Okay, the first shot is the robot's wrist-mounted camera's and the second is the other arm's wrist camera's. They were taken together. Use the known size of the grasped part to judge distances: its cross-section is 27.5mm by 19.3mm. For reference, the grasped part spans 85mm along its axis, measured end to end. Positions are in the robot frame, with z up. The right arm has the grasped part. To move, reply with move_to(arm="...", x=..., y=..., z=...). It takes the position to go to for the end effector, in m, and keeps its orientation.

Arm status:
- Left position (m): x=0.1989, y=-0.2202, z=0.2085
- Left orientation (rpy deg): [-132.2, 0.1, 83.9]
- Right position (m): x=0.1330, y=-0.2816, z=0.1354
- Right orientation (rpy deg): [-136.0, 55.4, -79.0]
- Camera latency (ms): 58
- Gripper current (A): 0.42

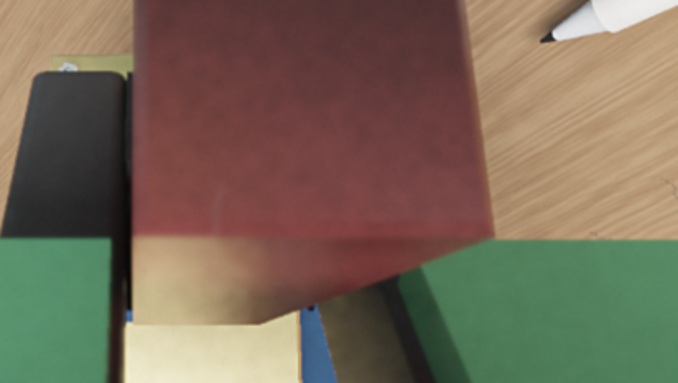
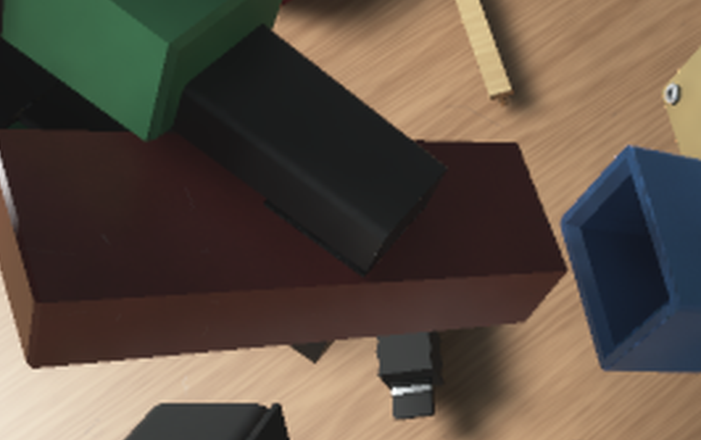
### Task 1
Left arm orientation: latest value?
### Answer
[-132.2, 0.1, 83.9]
